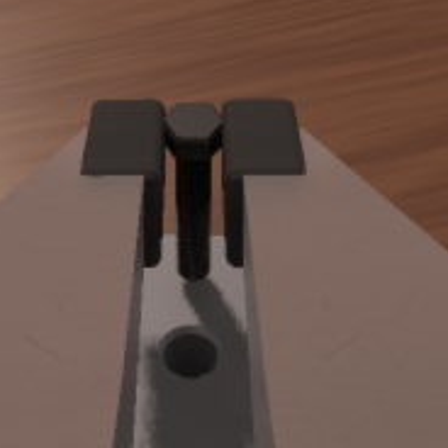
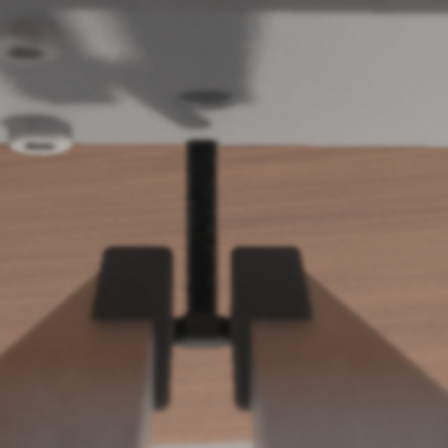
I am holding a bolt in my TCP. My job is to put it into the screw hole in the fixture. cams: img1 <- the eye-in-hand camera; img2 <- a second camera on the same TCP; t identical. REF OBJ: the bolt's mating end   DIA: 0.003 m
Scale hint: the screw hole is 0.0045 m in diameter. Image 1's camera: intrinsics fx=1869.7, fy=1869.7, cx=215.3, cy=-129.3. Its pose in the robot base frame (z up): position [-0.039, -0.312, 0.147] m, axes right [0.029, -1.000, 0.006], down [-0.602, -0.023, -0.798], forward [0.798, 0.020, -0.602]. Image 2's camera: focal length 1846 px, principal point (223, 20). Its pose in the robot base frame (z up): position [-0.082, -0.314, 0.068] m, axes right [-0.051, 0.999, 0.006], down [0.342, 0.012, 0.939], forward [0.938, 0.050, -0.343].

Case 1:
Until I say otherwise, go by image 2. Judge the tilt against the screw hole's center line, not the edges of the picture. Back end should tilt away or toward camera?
toward
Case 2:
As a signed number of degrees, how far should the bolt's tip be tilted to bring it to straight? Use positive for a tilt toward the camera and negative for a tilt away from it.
-2°
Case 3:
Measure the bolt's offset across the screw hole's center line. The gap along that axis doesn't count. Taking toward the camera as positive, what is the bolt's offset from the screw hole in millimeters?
-7.8 mm
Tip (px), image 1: (193, 269)
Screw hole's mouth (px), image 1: (190, 351)
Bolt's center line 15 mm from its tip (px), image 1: (193, 138)
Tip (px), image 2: (201, 141)
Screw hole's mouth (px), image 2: (204, 100)
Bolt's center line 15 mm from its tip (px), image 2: (201, 320)
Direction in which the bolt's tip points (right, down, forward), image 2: [0.00, -0.95, 0.31]
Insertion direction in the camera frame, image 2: [-0.01, -0.94, 0.34]
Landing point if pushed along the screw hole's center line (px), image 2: (201, 128)
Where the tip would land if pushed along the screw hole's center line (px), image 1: (193, 278)
